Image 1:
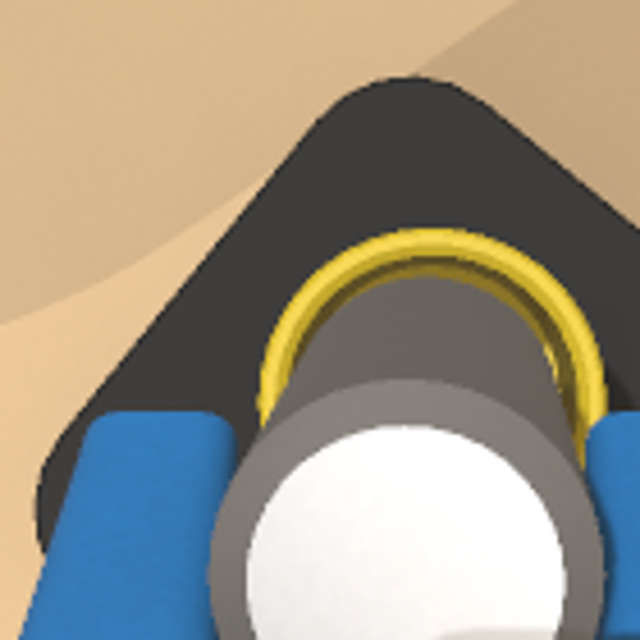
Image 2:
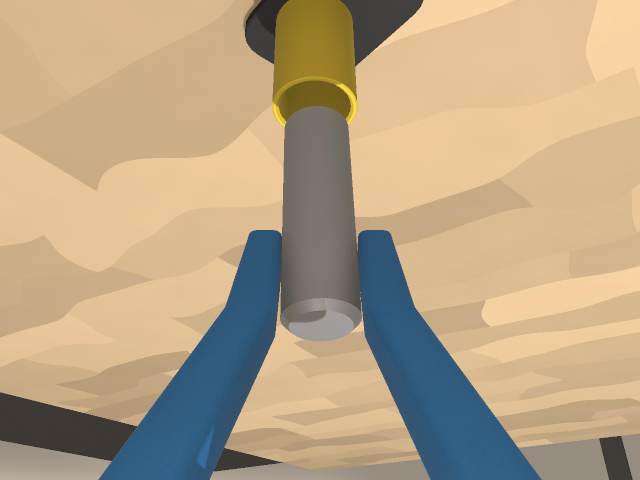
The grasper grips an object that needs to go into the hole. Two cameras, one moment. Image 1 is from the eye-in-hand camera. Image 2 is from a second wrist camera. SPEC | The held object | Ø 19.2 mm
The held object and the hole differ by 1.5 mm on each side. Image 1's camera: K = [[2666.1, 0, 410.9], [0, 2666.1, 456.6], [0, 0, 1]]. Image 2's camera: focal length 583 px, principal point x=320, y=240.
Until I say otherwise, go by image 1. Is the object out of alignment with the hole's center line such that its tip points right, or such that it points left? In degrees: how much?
Right, 1°
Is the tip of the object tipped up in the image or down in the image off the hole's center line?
Up
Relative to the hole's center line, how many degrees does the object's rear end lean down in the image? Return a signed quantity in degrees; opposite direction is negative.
6
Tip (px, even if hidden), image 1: x=426, y=406
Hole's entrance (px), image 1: x=432, y=402
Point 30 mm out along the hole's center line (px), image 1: x=432, y=414
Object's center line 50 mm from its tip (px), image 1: x=412, y=523
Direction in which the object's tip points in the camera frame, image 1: [0.02, -0.14, 0.99]
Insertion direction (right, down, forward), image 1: [0.01, -0.05, 1.00]
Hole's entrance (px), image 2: x=314, y=109
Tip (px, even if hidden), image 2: x=316, y=126
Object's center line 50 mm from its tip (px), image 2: x=319, y=265
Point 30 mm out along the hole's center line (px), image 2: x=315, y=189
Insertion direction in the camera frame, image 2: [-0.01, -0.86, 0.51]
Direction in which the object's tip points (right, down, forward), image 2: [-0.02, -0.81, 0.59]
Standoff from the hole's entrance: 7.0 mm
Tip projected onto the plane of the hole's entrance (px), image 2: x=316, y=108
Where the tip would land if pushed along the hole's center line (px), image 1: x=426, y=403
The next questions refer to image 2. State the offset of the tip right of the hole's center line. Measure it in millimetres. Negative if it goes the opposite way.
0.5
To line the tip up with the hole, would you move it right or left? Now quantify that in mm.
Left, 0.5 mm
